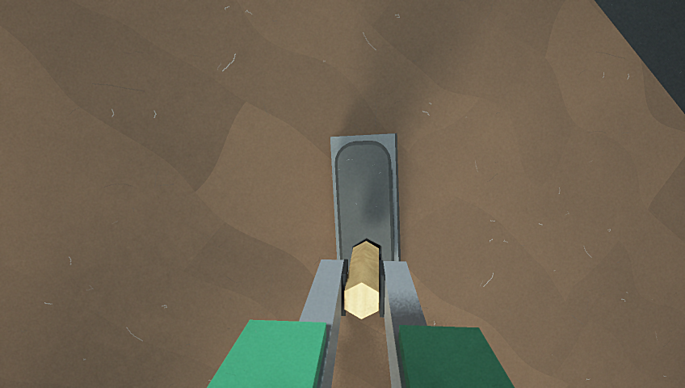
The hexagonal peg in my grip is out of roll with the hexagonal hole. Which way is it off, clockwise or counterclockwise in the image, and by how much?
Clockwise, by 3°.
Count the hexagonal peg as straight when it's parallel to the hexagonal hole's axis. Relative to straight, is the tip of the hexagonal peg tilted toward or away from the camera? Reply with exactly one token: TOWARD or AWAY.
TOWARD
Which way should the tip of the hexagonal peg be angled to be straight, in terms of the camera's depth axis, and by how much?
Away from the camera, 2°
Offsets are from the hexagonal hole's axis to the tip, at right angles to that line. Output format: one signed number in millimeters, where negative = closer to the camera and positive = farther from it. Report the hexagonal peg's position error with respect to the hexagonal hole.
-4
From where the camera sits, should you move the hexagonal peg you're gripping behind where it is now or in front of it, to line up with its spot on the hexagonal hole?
Behind
